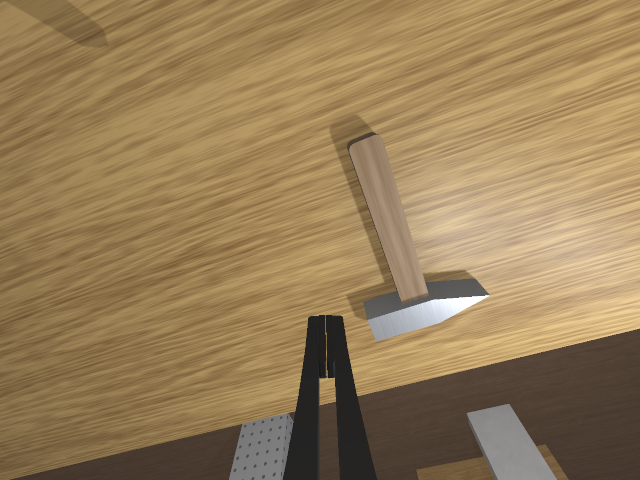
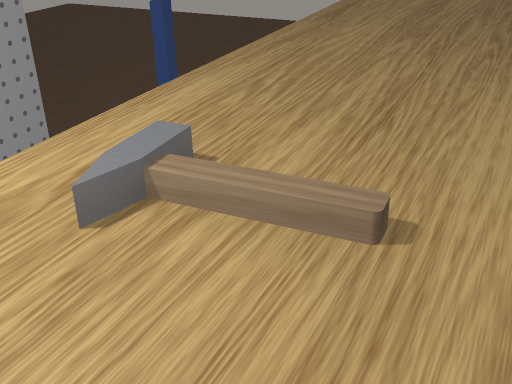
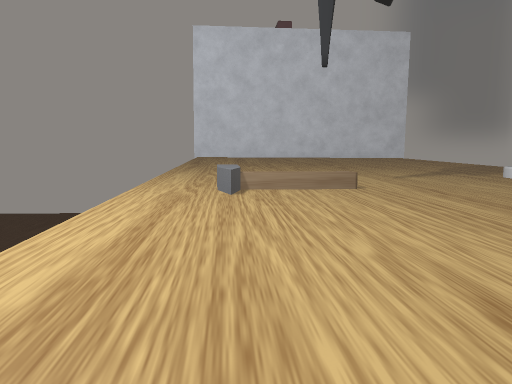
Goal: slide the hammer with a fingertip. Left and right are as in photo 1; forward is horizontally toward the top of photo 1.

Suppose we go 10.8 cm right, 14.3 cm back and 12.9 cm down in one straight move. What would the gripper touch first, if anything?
Nothing
